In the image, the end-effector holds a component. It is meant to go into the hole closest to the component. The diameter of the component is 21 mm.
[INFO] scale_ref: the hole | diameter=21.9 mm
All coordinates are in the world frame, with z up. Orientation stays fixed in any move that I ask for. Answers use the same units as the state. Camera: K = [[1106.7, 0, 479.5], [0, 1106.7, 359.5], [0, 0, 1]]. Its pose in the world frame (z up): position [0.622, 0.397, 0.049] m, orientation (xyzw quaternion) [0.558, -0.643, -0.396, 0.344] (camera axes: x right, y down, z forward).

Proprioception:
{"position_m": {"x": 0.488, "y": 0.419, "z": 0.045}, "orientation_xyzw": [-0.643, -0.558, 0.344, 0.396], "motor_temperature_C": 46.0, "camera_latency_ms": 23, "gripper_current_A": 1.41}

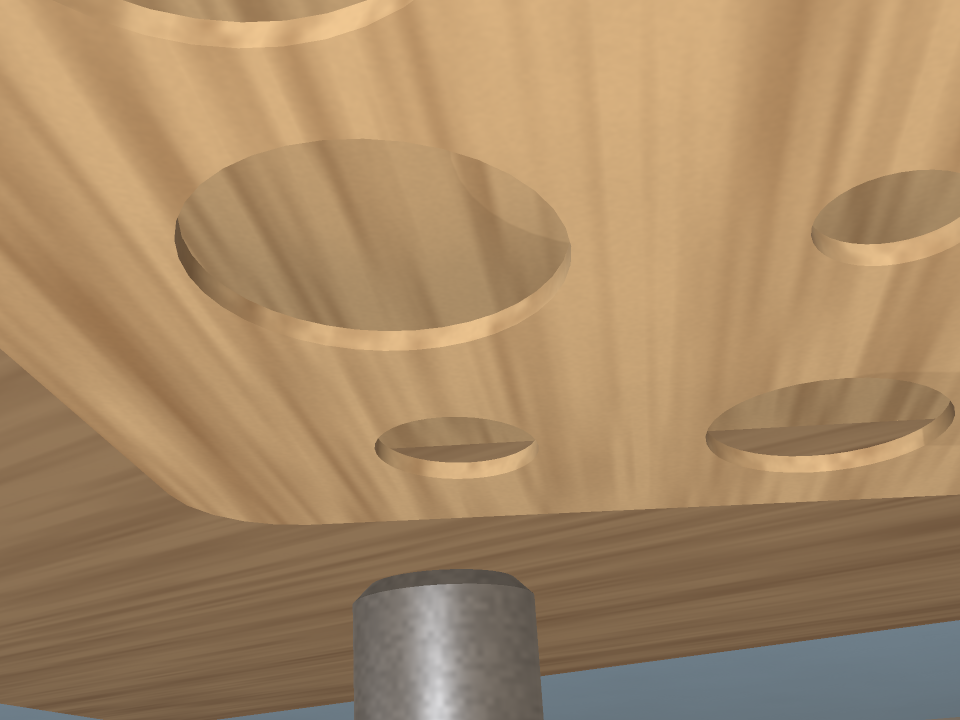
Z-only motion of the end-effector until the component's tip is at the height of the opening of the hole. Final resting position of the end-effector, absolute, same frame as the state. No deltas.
{"x": 0.488, "y": 0.419, "z": 0.024}
